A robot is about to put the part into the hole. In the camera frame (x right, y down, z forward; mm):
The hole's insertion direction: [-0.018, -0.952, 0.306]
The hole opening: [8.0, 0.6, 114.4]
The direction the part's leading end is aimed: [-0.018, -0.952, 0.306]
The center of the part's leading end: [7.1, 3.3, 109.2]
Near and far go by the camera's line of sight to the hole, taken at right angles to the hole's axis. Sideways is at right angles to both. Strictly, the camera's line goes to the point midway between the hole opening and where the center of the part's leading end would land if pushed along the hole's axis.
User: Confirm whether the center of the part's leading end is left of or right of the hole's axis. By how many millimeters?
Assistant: 1 mm left

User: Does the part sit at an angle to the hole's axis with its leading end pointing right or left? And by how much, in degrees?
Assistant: 0 deg

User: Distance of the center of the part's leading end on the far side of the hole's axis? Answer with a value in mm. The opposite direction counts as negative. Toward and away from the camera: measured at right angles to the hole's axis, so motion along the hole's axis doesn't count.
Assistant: -4
